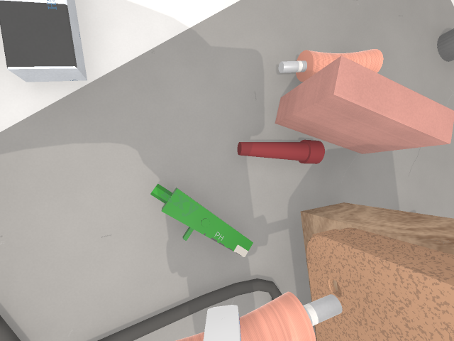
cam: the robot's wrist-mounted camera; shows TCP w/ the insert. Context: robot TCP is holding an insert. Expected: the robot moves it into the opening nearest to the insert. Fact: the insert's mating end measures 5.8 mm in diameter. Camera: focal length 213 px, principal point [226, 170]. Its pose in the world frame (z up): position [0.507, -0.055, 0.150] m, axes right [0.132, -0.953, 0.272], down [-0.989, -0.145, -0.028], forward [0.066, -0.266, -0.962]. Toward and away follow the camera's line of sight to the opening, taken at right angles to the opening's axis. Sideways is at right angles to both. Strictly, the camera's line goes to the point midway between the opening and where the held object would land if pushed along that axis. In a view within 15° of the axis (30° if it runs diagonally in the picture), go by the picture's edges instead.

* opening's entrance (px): [334, 288]
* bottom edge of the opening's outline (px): [339, 296]
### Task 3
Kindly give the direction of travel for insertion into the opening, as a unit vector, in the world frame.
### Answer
[0.26, -0.96, 0.00]
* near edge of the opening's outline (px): [339, 286]
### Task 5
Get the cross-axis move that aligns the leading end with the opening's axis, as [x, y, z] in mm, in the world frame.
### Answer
[-0.8, -0.2, -8.2]
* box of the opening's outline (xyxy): [328, 279, 341, 297]
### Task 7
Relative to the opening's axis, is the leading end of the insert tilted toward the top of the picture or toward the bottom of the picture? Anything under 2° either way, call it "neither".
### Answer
up
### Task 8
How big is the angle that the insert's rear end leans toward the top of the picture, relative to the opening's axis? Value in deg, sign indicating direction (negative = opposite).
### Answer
-3
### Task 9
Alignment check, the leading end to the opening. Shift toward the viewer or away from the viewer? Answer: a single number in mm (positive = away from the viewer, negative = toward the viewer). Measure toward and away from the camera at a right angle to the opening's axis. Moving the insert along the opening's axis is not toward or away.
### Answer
+7.0
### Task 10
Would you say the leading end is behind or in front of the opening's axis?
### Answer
in front
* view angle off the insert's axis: 60°
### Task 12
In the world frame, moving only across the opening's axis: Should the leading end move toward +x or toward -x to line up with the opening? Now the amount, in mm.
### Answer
-x, 0.8 mm
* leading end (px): [335, 303]
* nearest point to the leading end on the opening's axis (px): [319, 293]
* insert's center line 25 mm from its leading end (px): [270, 331]
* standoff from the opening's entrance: 7.1 mm
